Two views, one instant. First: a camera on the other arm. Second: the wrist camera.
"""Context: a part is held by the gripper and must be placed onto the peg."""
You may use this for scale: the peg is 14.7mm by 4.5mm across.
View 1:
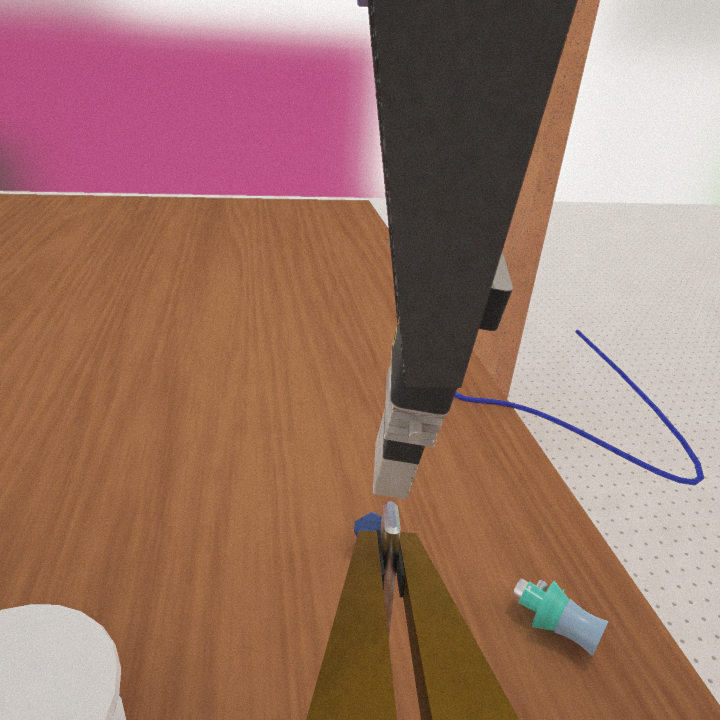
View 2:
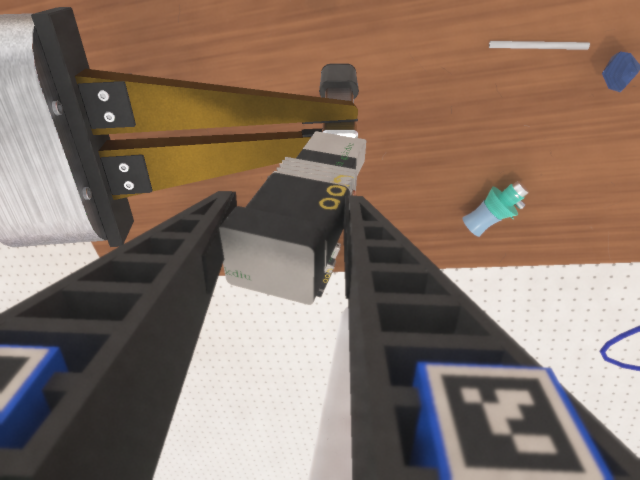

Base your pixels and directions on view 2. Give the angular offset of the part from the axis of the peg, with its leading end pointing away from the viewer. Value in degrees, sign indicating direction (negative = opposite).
-6
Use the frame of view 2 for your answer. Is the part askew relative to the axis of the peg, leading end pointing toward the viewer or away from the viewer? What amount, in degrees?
6° toward
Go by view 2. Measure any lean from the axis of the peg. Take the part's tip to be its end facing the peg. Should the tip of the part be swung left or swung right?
It should be swung left.
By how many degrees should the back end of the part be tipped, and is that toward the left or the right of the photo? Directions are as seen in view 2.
17°, toward the right.
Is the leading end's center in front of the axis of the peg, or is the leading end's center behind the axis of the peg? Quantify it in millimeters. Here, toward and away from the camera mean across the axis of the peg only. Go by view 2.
1.6 mm in front
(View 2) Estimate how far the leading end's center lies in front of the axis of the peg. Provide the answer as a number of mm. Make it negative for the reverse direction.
+1.6
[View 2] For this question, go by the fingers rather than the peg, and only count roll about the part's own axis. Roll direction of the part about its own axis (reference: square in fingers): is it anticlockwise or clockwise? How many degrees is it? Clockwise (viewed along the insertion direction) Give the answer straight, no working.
0°
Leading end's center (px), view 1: [390, 469]
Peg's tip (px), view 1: [391, 514]
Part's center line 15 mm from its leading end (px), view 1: [401, 432]
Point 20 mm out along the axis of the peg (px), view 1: [397, 454]
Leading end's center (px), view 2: [340, 146]
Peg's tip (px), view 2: [339, 136]
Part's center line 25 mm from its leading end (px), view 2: [319, 181]
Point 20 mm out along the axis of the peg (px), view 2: [340, 155]
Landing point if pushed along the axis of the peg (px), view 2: [339, 132]
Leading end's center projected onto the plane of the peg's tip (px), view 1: [386, 514]
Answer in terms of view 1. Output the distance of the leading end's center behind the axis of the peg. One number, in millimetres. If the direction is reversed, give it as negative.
-0.3
